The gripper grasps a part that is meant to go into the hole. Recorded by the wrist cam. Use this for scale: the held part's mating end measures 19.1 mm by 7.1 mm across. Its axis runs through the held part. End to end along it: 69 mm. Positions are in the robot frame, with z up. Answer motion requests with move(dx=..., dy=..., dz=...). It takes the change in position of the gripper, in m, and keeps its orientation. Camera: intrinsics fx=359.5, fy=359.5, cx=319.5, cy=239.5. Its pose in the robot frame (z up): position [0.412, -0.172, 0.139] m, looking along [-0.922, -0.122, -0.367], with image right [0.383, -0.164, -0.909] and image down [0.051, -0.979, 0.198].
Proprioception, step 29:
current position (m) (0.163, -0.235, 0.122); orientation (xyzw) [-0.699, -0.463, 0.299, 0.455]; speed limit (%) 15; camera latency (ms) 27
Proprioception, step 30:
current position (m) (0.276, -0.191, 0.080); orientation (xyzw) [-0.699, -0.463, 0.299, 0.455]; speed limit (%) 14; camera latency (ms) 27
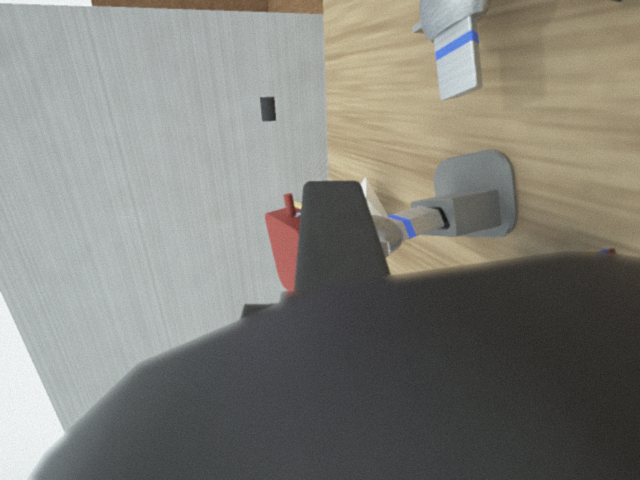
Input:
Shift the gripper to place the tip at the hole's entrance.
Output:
move(dx=-0.003, dy=-0.002, dz=-0.003)

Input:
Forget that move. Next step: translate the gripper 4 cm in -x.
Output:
move(dx=-0.040, dy=0.000, dz=0.000)
